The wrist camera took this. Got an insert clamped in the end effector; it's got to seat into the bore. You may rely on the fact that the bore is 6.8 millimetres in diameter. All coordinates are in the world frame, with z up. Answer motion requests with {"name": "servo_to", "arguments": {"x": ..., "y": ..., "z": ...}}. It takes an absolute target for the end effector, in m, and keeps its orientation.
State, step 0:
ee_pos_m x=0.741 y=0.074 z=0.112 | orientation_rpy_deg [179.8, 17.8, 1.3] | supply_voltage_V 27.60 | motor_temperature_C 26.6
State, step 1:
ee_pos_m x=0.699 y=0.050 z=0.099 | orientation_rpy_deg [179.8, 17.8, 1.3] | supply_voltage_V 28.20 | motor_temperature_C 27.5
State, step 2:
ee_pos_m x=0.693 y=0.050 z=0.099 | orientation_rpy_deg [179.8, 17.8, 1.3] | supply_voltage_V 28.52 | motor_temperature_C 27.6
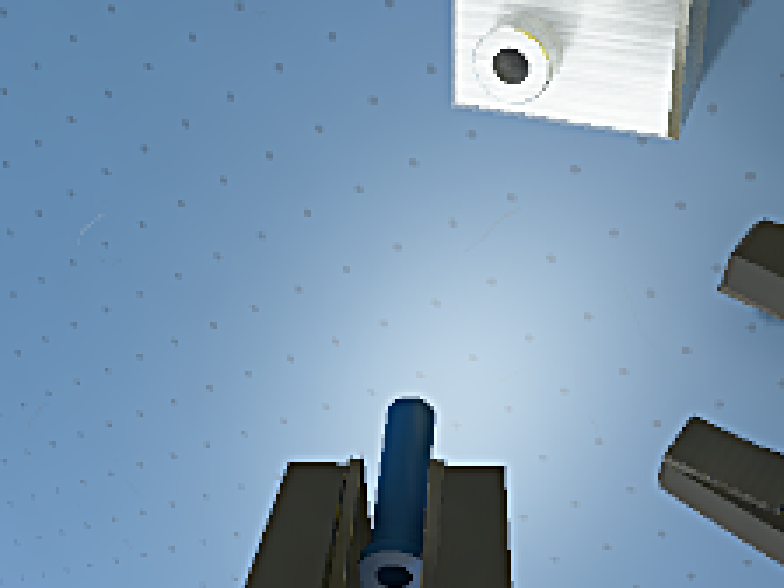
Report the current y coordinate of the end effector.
0.050 m

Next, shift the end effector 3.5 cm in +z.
{"name": "servo_to", "arguments": {"x": 0.693, "y": 0.050, "z": 0.134}}

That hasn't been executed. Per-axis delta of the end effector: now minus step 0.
x=-0.048 y=-0.024 z=-0.013
